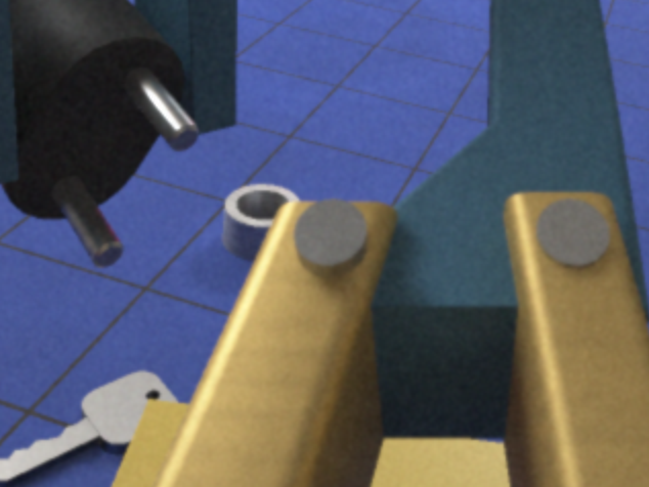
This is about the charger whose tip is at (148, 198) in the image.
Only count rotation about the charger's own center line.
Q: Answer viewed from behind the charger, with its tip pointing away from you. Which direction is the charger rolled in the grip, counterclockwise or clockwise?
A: counterclockwise

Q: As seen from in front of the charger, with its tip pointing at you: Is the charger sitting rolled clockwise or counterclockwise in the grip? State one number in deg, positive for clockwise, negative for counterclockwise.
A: 28
